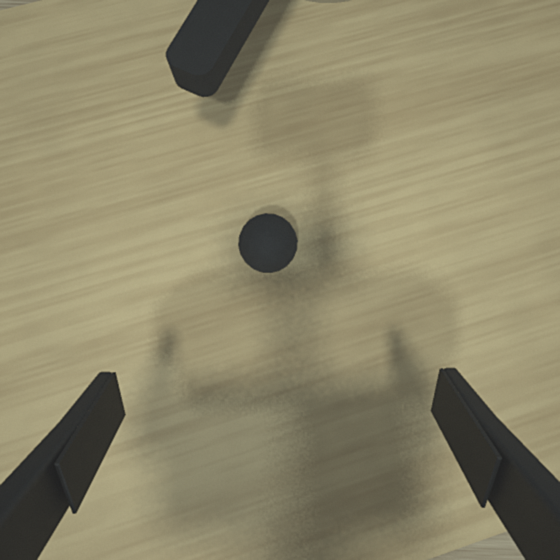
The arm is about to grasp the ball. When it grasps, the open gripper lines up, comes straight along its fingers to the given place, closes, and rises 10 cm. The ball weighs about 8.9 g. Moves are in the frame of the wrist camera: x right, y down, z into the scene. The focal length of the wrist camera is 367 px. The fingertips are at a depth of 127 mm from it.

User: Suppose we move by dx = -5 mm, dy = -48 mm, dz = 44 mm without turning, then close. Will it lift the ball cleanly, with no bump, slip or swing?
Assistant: No
